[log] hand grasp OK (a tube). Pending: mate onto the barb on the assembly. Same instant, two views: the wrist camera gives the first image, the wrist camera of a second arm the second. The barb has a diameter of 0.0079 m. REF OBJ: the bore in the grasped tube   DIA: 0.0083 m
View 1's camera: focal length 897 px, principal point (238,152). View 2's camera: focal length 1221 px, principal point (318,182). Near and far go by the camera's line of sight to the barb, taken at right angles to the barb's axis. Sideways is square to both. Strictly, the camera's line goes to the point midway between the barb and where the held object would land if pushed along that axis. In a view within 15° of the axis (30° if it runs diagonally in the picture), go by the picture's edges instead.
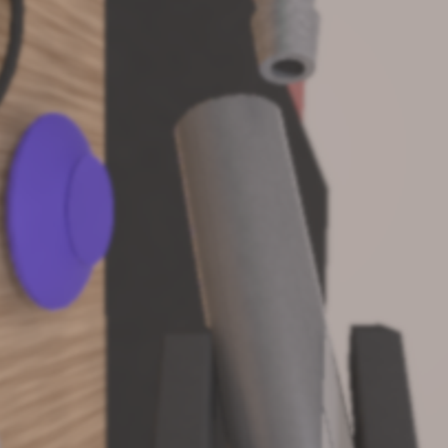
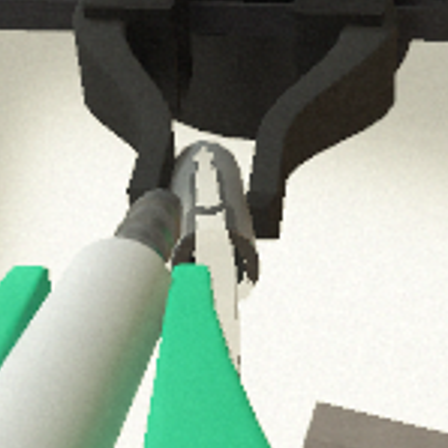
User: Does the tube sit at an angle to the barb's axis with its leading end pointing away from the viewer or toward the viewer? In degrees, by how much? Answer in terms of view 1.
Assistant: 2° toward
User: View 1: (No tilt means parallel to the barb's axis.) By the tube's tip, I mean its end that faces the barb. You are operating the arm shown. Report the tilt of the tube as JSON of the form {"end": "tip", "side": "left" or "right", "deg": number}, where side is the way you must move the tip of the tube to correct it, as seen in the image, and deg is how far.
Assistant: {"end": "tip", "side": "right", "deg": 10}
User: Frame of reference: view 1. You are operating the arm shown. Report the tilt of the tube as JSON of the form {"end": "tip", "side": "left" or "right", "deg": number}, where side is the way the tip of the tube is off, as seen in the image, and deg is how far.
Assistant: {"end": "tip", "side": "left", "deg": 10}
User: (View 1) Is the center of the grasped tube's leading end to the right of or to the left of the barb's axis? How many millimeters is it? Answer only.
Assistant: 7.0 mm left
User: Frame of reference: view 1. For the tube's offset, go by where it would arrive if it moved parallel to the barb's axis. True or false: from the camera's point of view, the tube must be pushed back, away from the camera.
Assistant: False
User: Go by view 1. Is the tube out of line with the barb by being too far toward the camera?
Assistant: No
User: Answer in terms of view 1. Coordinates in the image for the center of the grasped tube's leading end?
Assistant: (227,121)
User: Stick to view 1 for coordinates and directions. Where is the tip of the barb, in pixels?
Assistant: (287,68)
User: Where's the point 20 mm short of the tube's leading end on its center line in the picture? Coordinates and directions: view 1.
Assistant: (258,281)
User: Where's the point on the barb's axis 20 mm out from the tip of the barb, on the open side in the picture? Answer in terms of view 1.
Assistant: (293,236)
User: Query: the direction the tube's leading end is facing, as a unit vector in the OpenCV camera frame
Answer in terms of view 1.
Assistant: [-0.17, -0.88, 0.44]
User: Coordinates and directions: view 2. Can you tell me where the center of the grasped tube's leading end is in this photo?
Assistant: (215,269)
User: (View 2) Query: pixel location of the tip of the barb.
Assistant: (161,209)
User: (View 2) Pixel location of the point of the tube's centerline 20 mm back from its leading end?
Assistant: (210,225)
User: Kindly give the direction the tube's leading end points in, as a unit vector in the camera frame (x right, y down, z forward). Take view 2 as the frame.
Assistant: [0.12, 0.28, -0.95]
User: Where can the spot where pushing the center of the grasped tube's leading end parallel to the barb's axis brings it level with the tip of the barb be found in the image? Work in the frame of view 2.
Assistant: (214,272)
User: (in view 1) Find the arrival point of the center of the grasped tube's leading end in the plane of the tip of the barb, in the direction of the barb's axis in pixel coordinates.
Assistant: (227,113)
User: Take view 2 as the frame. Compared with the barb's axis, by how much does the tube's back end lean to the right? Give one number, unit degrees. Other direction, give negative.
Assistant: -8
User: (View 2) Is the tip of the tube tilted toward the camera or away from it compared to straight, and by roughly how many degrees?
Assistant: Toward the camera, 6°
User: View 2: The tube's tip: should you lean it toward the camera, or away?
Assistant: away
